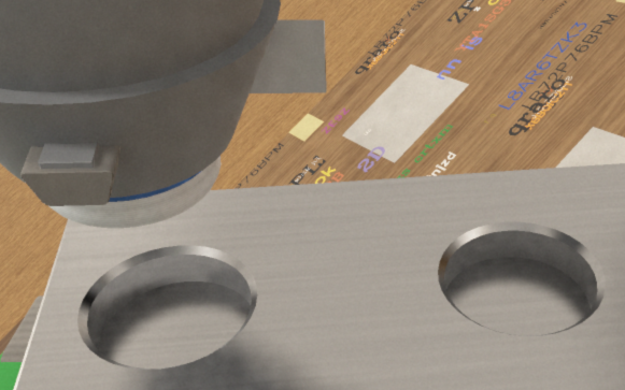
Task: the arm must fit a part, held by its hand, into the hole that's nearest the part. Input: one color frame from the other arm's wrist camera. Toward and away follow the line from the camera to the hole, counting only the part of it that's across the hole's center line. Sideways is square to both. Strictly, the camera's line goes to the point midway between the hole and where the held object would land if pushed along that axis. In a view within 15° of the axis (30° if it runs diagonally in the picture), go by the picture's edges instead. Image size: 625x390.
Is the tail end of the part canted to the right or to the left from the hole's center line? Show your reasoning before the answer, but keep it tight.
Tip at (131, 173)
10 mm back along its center line: (113, 100)
If it were straight, that would be at (108, 99)
The difference has a component of 4.3 px to the right
At about 9.52 px/mm, that's 4.3 / 9.52 = 0.5 mm
Its tail end leans asin(0.5 / 10) = 3° that way, so its tip points to the left
So: Right
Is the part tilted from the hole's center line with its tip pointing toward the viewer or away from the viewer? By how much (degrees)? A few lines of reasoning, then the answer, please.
If it were straight, the part would be seen about 57° from end-on
It's seen about 55° from end-on
Its tail end leans 57 - 55 = 2° toward the viewer, so its tip points away from the viewer
So: 2° away
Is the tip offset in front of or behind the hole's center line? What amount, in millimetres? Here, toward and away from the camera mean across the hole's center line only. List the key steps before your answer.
Tip at (131, 173), hole at (169, 302)
Gap along the axis ≈ 19.6 mm
Pushed straight in, it lands at (168, 290)
Its miss has a component of 11.3 px away from the viewer
Scale that way ≈ 4.92 px/mm
Offset = 11.3 / 4.92 = 2.3 mm
So: 2.3 mm behind
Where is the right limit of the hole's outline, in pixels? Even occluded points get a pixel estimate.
(247, 280)
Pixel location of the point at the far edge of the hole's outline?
(153, 253)
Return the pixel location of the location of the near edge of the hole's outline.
(186, 357)
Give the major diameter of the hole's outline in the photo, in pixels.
168
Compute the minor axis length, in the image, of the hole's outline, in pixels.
108
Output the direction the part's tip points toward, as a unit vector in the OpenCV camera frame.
[-0.07, 0.69, 0.72]
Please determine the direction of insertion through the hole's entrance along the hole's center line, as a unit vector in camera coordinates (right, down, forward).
[-0.01, 0.71, 0.71]
